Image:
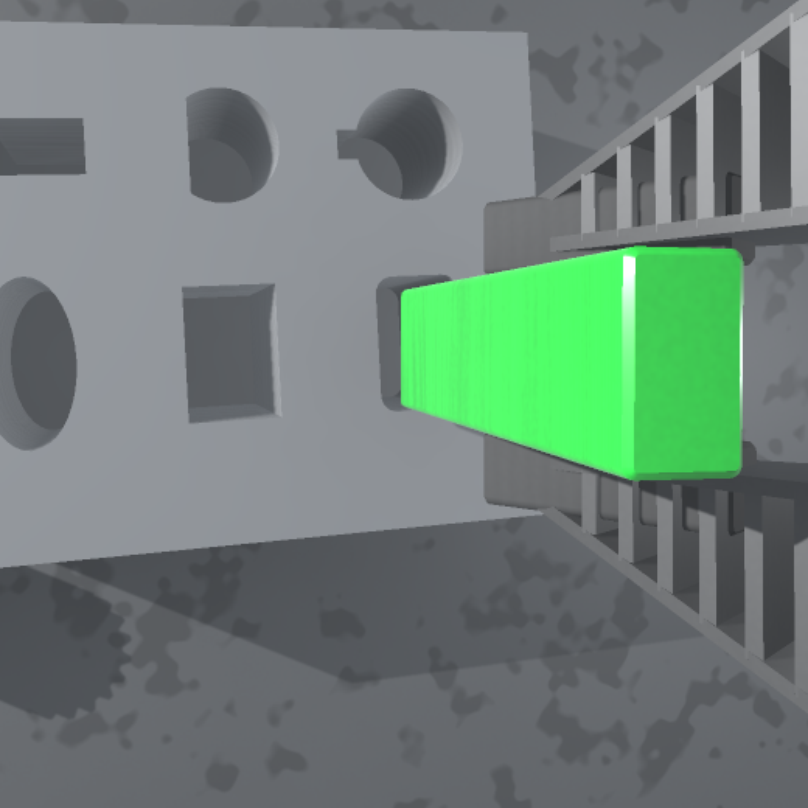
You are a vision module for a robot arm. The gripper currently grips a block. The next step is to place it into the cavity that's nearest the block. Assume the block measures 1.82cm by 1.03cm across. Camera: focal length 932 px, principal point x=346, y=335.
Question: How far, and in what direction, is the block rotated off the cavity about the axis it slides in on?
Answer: 3 degrees clockwise
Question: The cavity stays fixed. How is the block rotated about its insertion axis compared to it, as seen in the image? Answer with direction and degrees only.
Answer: clockwise 3 degrees
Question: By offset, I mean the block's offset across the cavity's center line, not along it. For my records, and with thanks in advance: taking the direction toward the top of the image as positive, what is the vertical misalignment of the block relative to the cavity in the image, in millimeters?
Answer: -0.9 mm
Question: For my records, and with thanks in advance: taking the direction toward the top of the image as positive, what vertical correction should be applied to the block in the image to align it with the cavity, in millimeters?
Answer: +0.9 mm
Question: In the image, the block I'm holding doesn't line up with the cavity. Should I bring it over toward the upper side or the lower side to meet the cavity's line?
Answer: upper
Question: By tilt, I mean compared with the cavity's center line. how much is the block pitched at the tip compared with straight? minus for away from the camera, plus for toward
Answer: -2°
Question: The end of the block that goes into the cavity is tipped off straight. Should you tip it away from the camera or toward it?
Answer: toward
